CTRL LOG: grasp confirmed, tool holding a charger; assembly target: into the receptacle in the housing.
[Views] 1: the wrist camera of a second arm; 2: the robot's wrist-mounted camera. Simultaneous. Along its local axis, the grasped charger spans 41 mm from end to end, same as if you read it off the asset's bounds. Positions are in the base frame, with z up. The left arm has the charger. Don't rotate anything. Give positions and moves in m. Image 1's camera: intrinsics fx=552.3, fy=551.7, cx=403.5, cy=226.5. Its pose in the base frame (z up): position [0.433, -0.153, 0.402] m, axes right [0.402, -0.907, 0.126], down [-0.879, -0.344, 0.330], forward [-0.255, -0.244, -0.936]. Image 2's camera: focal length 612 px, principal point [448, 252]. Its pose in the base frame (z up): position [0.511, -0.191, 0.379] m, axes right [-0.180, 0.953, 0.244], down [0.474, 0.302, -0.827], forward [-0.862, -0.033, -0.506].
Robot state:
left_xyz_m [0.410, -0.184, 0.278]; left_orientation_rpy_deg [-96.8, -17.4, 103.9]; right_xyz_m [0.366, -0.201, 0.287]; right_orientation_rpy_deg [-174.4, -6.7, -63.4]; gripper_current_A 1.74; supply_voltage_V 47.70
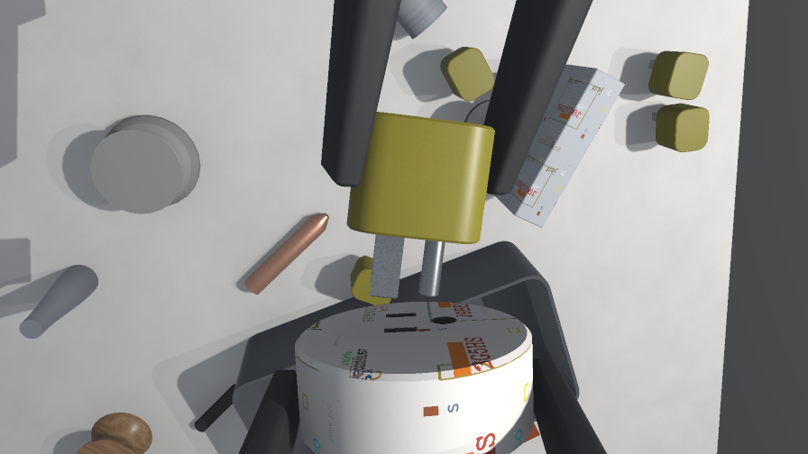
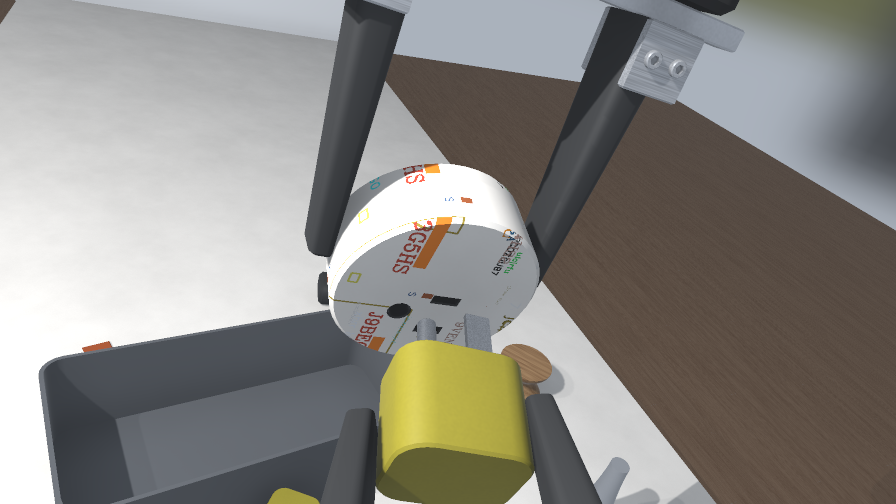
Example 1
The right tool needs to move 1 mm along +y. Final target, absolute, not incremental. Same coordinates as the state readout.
[0.366, -0.200, 0.287]
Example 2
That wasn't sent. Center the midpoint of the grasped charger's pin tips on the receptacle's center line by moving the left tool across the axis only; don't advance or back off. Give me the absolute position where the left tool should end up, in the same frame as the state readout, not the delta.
[0.411, -0.189, 0.272]
